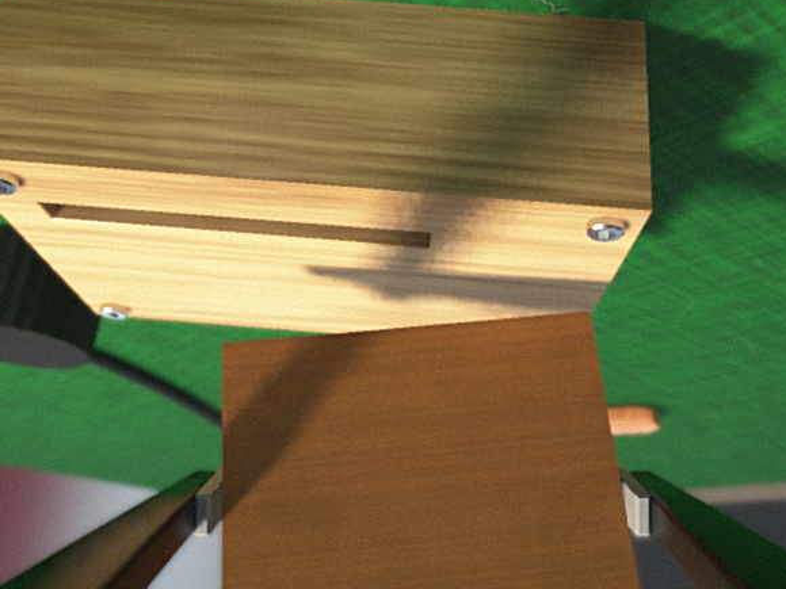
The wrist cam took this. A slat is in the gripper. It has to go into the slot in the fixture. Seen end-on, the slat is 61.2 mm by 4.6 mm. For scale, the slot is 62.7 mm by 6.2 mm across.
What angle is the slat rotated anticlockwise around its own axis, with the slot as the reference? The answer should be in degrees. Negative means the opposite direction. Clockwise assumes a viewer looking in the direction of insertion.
1.2
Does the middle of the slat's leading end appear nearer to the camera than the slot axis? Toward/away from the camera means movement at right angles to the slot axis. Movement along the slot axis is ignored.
no
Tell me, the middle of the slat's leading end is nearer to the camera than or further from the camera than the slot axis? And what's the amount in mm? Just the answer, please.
7.7 mm further
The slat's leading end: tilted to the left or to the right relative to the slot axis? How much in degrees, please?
9.5° left
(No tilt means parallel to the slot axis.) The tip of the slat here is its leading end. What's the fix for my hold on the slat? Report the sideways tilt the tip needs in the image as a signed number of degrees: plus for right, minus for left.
9.5°
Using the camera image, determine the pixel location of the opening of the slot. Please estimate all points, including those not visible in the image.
(237, 226)
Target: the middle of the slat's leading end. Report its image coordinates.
(407, 330)
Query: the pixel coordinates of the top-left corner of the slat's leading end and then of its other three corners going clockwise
(222, 342), (589, 310), (584, 319), (228, 351)
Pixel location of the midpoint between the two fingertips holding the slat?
(422, 486)
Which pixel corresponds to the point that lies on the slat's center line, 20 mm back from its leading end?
(418, 449)
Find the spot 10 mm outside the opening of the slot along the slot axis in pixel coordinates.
(226, 283)
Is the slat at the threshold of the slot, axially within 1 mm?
no
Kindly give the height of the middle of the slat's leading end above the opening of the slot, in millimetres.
11.5
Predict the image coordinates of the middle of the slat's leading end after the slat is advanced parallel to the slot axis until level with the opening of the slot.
(413, 268)
